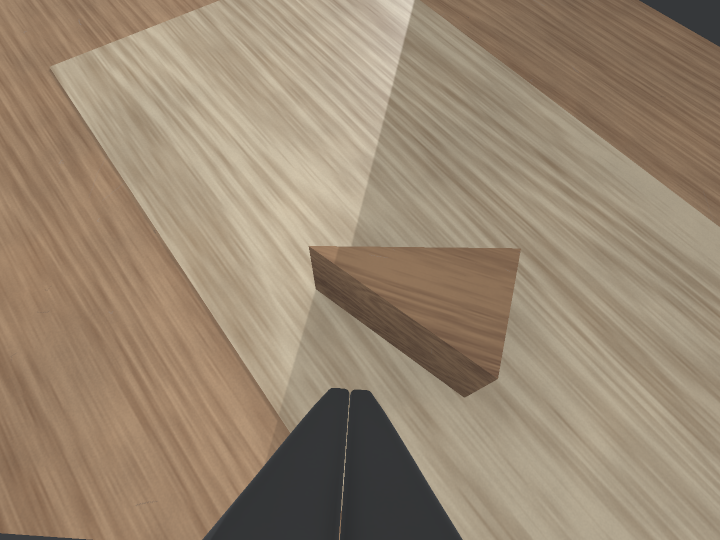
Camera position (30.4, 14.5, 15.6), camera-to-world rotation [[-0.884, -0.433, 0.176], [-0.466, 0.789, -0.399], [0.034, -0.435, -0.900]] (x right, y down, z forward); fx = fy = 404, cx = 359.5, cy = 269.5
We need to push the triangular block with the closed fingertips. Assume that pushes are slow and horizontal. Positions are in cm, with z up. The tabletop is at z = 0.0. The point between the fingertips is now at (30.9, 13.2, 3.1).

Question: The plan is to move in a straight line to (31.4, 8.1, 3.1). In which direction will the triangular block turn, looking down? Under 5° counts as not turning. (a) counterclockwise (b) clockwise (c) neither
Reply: b

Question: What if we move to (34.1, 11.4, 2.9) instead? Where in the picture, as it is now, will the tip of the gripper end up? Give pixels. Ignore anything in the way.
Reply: (289, 314)

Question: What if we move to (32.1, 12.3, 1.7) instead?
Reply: (330, 375)

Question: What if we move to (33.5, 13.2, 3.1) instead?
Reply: (275, 372)
